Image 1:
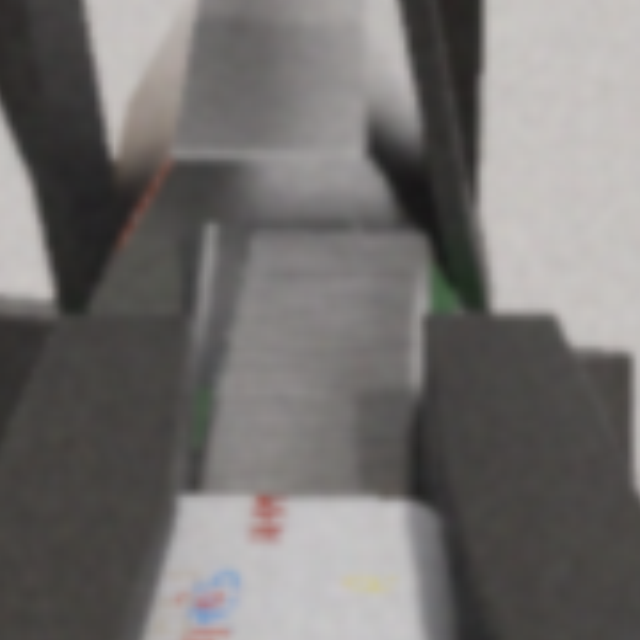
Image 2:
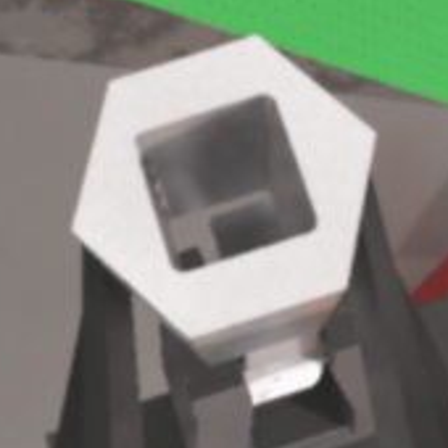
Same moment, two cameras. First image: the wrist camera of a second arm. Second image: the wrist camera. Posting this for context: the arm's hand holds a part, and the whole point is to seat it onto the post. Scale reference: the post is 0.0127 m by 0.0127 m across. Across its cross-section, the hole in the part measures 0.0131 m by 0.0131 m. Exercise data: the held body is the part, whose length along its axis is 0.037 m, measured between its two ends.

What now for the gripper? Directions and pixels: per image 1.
Tilt the part's rear end 3 deg to the right and 5 deg further from the camera, pivoting on its leading end. Move the part 0.0048 m to the right and 0.0009 m nearer to the camera. Then guide it straight on.
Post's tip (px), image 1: [338, 316]
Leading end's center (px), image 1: [272, 305]
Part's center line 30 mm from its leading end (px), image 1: [284, 134]
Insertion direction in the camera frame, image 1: [-0.08, 0.19, -0.98]
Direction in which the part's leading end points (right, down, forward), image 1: [-0.04, 0.28, -0.96]
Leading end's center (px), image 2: [234, 254]
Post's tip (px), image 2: [271, 248]
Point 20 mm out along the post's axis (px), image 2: [275, 195]
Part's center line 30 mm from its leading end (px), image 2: [226, 199]
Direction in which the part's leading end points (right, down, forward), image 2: [0.06, 0.24, 0.97]
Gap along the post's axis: 0.0022 m
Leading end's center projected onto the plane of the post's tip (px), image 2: [234, 259]
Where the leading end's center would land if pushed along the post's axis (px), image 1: [270, 317]
